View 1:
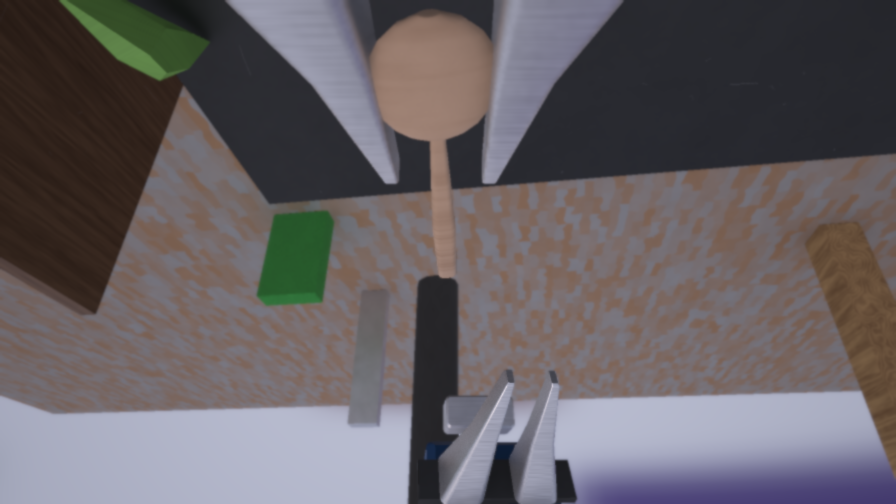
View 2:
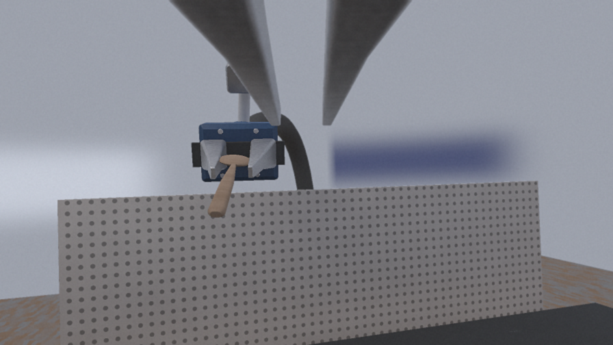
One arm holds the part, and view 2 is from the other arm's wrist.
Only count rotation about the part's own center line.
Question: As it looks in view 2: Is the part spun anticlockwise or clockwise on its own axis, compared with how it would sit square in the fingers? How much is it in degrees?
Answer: Clockwise, 6 deg
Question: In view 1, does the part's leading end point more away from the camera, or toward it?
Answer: Away
